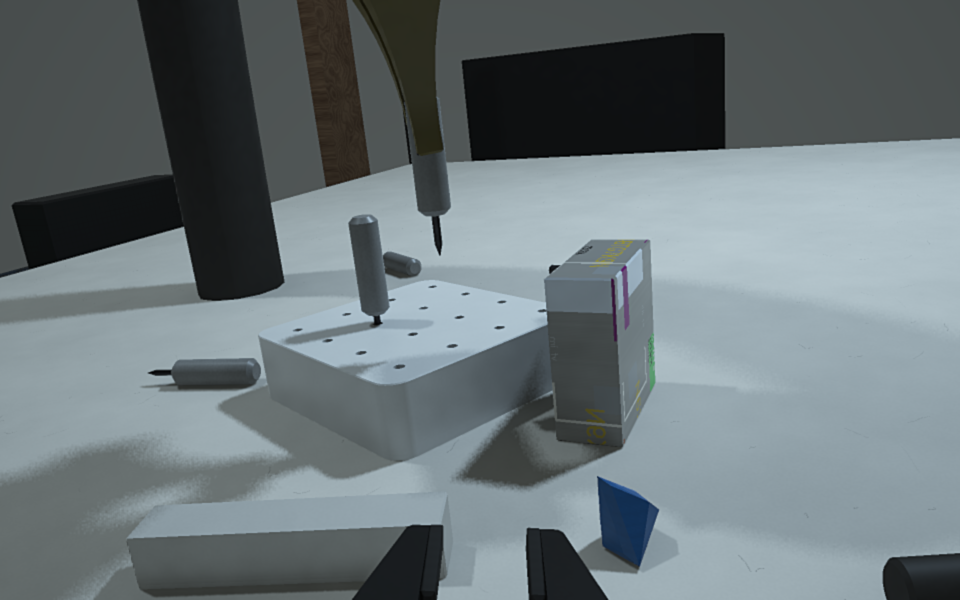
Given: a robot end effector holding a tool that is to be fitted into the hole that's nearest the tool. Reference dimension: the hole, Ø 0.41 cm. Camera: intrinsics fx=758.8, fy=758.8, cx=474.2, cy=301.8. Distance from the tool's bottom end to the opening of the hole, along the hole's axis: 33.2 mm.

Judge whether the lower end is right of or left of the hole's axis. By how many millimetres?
Left, 0.6 mm

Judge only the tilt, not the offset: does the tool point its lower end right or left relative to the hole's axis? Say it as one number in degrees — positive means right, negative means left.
0
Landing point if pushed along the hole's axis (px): (450, 345)

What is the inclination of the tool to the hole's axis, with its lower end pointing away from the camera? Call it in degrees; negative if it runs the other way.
0
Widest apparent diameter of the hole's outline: 12 px
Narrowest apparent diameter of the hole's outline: 4 px
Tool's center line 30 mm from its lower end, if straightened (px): (429, 168)
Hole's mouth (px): (452, 346)
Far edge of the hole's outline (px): (451, 344)
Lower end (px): (439, 255)
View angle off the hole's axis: 70°
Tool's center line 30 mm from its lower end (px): (429, 168)
